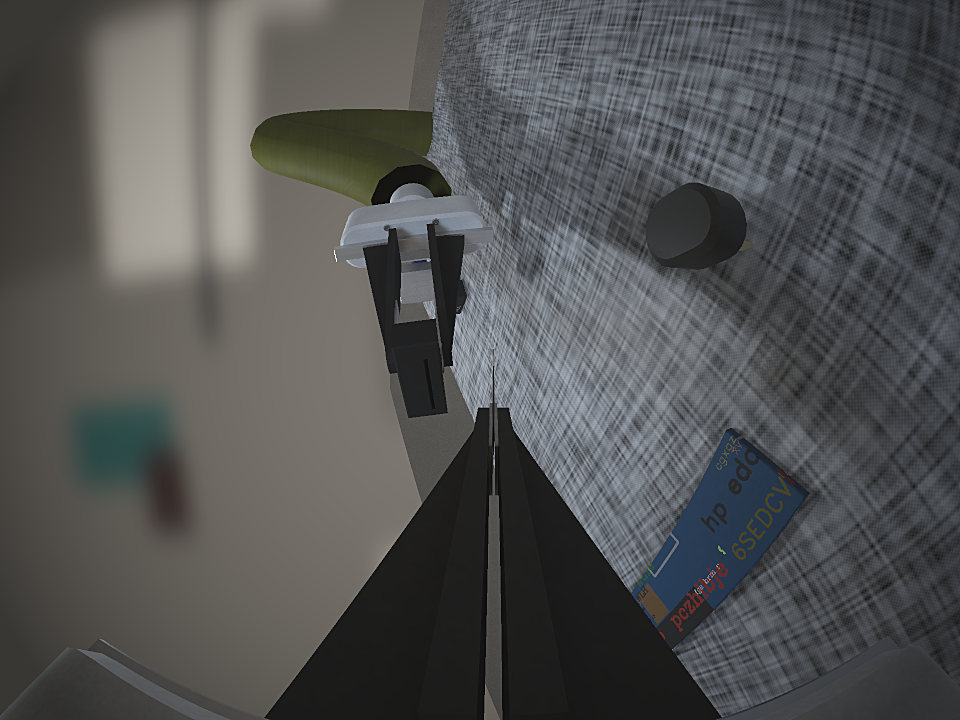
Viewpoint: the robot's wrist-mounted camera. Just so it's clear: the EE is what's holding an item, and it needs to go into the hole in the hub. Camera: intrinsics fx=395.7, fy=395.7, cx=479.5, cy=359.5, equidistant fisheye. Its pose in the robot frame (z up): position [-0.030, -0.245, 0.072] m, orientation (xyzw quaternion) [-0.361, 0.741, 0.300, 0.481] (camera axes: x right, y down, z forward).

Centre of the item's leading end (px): (492, 376)
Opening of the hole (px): (429, 386)
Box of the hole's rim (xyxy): [423, 359, 435, 409]
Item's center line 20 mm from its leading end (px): (493, 411)
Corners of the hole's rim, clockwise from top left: (423, 360), (427, 359), (435, 409), (432, 409)
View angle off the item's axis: 43°
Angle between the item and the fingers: 31°
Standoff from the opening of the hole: 2 mm
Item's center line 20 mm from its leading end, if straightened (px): (502, 411)
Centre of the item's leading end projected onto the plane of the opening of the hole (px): (492, 373)

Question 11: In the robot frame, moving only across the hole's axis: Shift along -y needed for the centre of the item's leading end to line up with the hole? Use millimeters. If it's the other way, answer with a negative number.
-9

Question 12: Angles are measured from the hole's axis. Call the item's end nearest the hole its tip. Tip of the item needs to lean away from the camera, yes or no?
No

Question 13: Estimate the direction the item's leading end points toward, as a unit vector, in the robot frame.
[0.91, 0.23, -0.35]

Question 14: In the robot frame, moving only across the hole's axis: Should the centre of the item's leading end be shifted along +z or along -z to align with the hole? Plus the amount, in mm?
26 mm +z

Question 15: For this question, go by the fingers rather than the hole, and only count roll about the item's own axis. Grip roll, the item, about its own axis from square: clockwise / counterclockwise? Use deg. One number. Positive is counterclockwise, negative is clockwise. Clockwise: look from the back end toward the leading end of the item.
-1

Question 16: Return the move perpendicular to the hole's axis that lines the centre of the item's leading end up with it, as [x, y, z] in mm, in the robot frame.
[2.5, 9.0, 25.7]

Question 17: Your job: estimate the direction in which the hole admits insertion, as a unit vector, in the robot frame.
[0.95, 0.25, -0.18]

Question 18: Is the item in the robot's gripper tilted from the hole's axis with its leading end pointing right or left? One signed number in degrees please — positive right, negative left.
10

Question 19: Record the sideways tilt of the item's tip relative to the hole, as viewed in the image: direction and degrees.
Right, 10°

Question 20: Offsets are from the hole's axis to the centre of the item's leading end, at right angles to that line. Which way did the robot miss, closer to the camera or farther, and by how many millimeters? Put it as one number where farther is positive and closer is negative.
-1 mm

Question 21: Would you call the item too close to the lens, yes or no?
Yes
